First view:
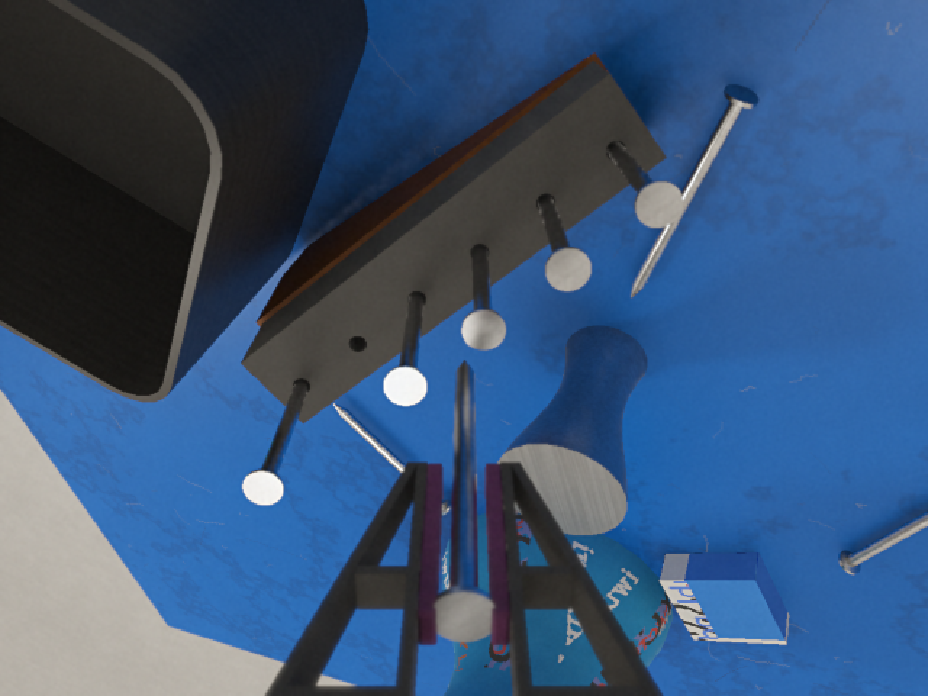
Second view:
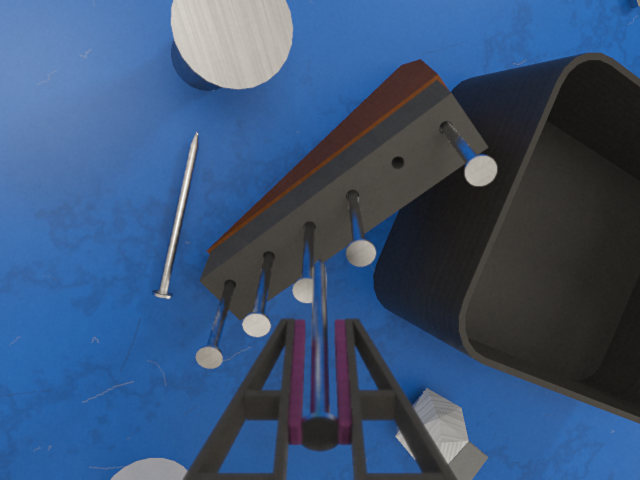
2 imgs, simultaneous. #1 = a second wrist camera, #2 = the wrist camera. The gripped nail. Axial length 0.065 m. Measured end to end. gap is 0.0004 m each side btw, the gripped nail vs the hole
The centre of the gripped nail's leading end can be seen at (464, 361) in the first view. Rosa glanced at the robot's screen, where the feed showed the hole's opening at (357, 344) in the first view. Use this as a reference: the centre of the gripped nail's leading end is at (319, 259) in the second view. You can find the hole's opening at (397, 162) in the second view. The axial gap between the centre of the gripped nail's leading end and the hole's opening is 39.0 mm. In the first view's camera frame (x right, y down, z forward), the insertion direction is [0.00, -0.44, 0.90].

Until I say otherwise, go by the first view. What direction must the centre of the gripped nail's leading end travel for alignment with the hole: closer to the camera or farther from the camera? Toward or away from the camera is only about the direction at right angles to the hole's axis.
Farther
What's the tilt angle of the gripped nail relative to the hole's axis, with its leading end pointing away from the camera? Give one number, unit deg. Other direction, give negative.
-1
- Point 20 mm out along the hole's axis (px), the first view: (347, 383)
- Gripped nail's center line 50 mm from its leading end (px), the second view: (319, 377)
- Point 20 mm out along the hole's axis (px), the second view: (406, 183)
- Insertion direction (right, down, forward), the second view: [0.00, -0.44, 0.90]
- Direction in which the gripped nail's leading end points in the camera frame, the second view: [0.00, -0.43, 0.90]
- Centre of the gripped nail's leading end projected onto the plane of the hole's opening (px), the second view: (319, 205)
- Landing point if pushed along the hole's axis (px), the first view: (464, 285)
